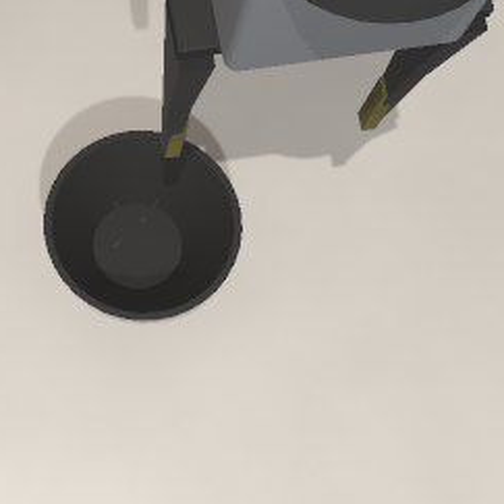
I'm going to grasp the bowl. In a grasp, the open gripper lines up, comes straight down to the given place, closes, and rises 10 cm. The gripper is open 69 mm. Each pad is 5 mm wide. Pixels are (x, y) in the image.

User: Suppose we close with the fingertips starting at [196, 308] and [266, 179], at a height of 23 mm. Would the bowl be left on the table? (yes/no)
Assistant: yes
